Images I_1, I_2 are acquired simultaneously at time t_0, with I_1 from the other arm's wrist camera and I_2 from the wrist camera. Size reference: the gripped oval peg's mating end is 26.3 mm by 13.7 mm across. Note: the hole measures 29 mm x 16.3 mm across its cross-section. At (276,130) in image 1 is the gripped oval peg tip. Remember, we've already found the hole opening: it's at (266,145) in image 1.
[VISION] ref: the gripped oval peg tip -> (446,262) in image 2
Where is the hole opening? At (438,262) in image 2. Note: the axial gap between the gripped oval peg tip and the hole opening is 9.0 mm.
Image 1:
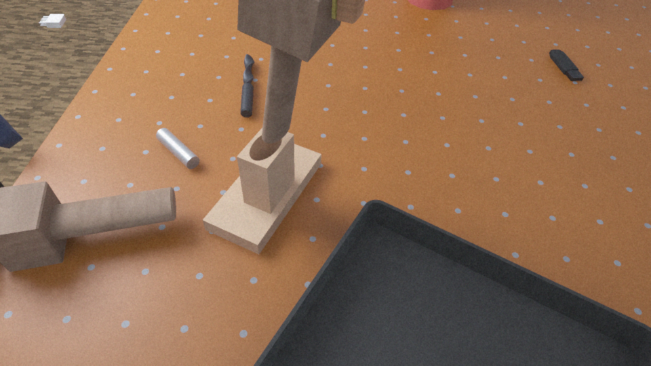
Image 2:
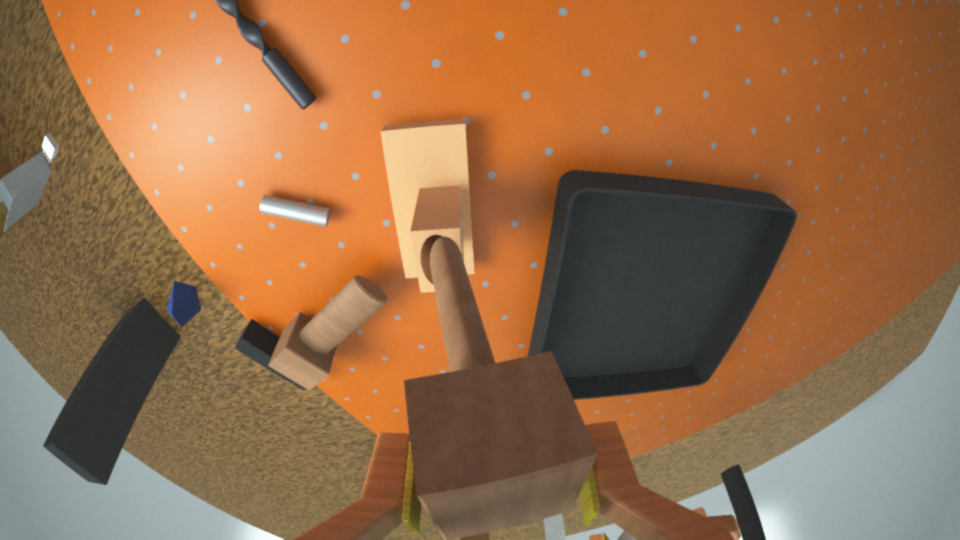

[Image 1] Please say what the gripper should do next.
Swing the gripped oval peg's back end 8° to the left and 5° further from the camera, pivoting on its tip. Shift the gripped oval peg 6.7 mm to the left and 2.9 mm nearer to the camera. Then push it straight in.
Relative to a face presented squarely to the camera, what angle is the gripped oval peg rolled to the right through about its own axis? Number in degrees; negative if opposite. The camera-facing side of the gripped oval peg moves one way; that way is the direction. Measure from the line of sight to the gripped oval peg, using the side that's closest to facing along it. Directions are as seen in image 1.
-23
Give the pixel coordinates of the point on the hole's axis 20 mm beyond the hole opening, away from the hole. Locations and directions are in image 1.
(264,120)
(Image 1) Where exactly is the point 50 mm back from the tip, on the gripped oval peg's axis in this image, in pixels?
(285,65)
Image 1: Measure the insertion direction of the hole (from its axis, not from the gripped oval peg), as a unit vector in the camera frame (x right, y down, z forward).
[-0.04, 0.65, 0.75]
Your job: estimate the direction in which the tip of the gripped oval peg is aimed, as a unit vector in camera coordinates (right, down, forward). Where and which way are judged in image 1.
[-0.19, 0.59, 0.78]
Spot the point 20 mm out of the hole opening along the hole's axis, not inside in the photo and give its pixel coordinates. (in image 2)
(436,290)
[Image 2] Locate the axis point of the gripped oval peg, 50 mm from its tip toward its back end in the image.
(467,349)
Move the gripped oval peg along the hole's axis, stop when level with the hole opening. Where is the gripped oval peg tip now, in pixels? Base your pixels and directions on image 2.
(446,250)
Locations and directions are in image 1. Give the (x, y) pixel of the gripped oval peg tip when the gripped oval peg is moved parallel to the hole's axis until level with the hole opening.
(276,141)
